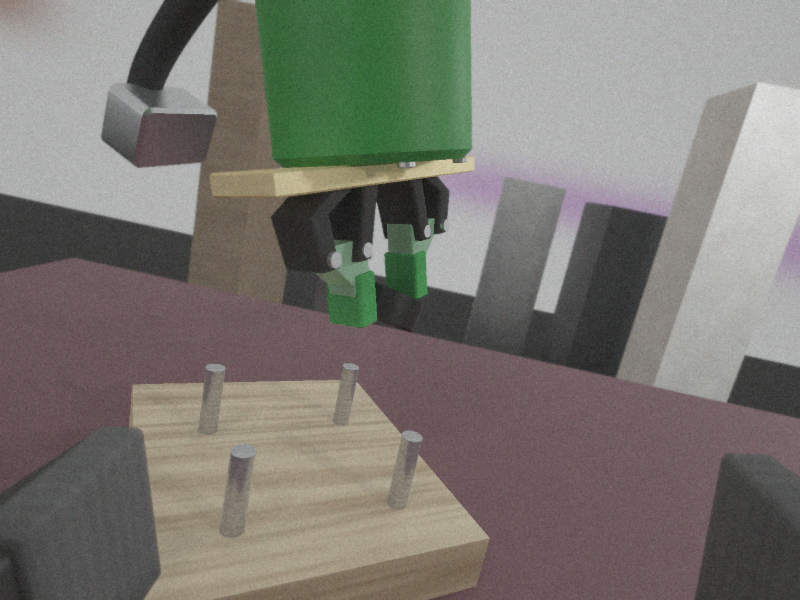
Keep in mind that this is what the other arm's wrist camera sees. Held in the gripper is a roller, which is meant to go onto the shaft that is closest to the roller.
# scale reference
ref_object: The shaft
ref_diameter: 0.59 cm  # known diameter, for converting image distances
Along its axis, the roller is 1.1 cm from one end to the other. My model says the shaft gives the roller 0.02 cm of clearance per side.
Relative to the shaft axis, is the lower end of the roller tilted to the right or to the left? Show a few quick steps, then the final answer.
Lower end at (376, 319)
10 mm back along its center line: (387, 292)
If it were straight, that would be at (382, 292)
The difference has a component of 5.4 px to the right
At about 2.87 px/mm, that's 5.4 / 2.87 = 1.9 mm
Its rear end leans asin(1.9 / 10) = 11° that way, so its lower end points to the left
Answer: left
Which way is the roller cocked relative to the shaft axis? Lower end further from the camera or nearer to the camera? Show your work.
If it were straight, the roller would be seen about 73° from end-on
It's seen about 91° from end-on
Its rear end leans 91 - 73 = 18° further from the camera, so its lower end points nearer to the camera
Answer: nearer
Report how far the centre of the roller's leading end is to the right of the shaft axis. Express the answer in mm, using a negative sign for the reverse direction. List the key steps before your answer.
Lower end at (376, 319), shaft at (351, 366)
Gap along the axis ≈ 19.4 mm
Pushed straight on, it lands at (366, 370)
Its miss has a component of 15.7 px to the right
Scale that way ≈ 2.79 px/mm
Offset = 15.7 / 2.79 = 5.6 mm
Answer: 5.6
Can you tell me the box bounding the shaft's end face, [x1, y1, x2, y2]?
[342, 363, 359, 370]
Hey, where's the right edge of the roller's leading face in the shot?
(412, 333)
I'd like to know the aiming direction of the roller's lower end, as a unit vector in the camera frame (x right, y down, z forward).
[-0.37, 0.93, -0.08]
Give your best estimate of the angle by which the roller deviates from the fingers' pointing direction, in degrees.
31
